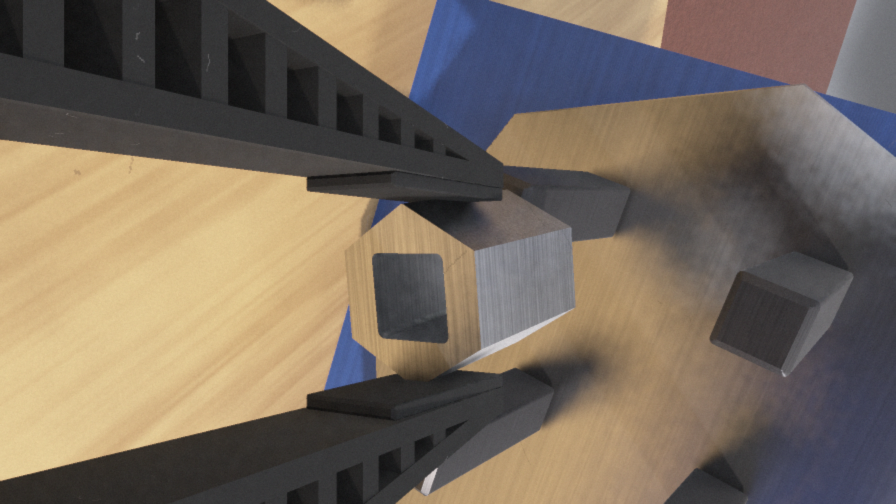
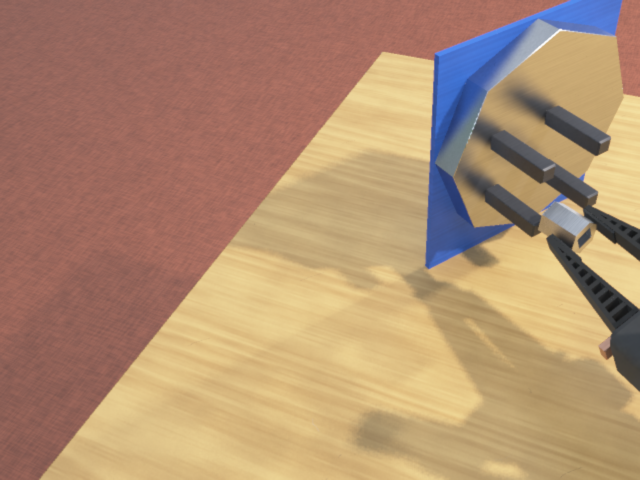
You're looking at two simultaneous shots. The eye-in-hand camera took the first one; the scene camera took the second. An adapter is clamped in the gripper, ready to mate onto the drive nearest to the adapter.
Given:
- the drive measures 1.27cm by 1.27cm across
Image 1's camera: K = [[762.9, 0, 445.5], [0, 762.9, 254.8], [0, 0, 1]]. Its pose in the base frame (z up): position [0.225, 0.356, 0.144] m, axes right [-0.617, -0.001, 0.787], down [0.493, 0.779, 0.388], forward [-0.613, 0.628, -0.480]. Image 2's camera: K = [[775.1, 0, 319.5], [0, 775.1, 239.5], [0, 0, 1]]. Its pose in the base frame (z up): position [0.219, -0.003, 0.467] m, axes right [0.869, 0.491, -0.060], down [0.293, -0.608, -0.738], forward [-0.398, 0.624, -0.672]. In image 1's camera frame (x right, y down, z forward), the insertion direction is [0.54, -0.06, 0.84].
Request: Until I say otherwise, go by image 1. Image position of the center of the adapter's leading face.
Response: [513, 266]

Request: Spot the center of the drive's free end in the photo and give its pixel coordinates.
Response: [491, 206]

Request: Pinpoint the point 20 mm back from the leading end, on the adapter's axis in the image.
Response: [450, 285]

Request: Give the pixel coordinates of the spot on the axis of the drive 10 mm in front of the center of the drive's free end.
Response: [462, 206]

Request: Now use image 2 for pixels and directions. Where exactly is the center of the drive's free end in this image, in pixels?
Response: [539, 228]

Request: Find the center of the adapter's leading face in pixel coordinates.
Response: [550, 216]

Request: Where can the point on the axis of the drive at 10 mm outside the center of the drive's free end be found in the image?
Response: [549, 236]

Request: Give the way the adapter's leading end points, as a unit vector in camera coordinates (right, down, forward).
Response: [-0.60, -0.52, 0.61]

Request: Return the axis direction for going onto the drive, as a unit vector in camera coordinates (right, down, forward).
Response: [-0.53, -0.55, 0.65]

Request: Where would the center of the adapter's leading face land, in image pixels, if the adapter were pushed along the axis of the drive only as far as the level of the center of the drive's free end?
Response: [549, 215]

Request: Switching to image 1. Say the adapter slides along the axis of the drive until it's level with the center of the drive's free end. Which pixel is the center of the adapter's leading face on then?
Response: [516, 265]

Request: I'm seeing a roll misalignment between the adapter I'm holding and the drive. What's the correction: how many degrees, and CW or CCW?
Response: 23° CW

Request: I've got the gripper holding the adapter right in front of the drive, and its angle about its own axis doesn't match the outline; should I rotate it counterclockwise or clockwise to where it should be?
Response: Rotate it 23° clockwise.

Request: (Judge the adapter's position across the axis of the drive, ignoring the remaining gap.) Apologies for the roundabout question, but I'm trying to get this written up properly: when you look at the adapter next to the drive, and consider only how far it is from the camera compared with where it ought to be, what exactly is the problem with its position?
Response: It's too close to the camera

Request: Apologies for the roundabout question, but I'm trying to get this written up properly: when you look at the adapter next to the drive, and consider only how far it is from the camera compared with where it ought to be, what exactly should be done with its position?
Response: Move it farther from the camera

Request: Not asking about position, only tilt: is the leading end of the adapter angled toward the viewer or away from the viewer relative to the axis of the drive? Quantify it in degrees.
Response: Toward, 2 deg

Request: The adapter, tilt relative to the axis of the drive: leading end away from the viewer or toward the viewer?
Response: Toward

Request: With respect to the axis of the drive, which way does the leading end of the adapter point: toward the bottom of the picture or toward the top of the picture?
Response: Up

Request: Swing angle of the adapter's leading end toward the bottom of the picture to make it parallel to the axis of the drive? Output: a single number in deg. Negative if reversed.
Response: 4

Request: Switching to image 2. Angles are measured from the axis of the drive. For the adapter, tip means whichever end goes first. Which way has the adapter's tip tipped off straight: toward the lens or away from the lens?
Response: Toward the lens, by 3°.

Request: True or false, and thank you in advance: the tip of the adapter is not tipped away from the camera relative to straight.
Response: True

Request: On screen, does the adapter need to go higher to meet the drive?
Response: No

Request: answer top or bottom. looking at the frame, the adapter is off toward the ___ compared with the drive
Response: top
